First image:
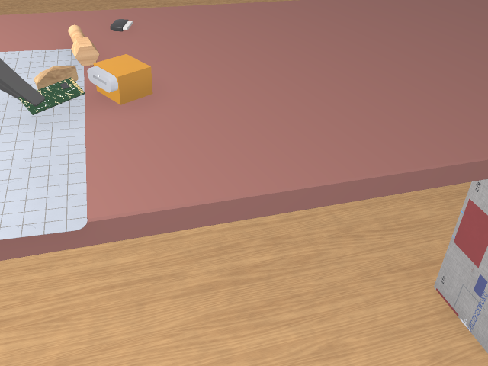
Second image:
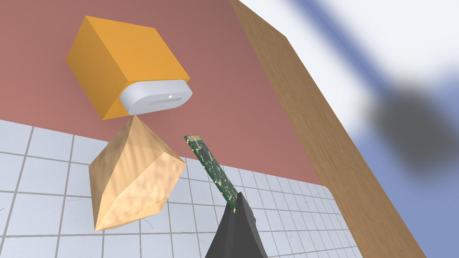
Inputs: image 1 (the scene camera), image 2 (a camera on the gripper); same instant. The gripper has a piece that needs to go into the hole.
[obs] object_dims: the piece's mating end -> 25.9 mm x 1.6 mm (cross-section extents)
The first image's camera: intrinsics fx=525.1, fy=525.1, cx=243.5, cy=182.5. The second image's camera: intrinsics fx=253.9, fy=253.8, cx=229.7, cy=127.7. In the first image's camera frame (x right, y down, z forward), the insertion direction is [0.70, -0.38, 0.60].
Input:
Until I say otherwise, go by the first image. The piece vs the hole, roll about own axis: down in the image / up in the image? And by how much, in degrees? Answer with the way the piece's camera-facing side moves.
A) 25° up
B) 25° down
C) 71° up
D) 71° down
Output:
B
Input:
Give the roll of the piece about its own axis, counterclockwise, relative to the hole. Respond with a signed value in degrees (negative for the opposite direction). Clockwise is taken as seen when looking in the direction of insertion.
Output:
-25
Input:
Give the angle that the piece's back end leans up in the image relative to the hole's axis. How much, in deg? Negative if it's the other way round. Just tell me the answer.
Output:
-4
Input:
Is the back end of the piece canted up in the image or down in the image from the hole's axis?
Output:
down
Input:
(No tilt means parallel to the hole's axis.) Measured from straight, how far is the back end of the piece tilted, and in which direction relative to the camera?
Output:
2°, toward the camera
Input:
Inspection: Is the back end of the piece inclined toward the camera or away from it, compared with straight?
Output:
The back end is inclined 2° toward the camera.
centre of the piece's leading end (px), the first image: (78, 85)
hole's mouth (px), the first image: (99, 79)
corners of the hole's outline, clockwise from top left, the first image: (92, 74), (106, 82), (106, 85), (93, 77)
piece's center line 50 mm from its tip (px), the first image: (37, 101)
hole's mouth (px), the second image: (166, 101)
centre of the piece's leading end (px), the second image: (191, 135)
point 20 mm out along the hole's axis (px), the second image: (184, 127)
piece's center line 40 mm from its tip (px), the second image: (230, 192)
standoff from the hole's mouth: 27 mm
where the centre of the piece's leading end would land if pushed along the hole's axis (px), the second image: (167, 99)
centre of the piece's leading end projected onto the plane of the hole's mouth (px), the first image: (99, 78)
